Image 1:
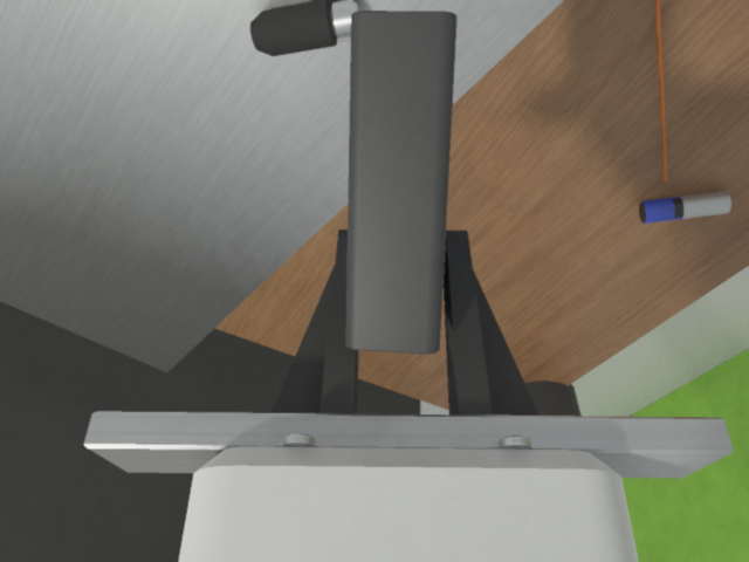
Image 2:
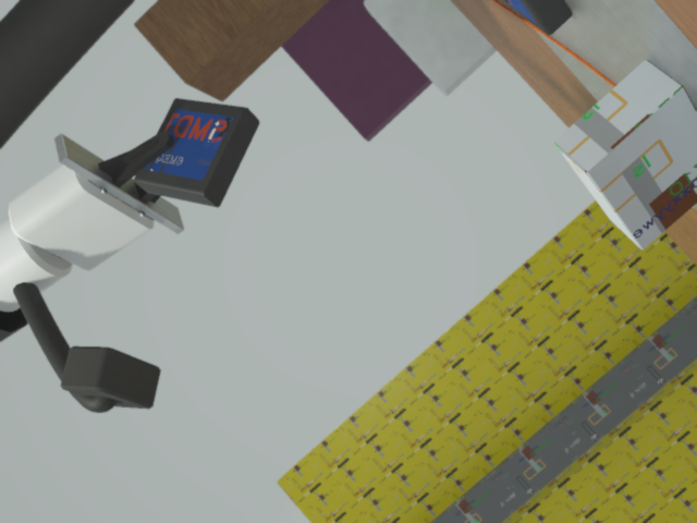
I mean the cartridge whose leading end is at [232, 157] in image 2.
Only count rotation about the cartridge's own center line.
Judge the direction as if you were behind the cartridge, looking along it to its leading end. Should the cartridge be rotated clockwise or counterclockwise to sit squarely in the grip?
Clockwise
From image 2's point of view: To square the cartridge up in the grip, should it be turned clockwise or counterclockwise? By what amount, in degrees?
Counterclockwise, 5°
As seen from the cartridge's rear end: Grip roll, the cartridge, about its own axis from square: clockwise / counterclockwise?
Counterclockwise
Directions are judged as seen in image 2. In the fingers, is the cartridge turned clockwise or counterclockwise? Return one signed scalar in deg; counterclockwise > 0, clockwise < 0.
-5
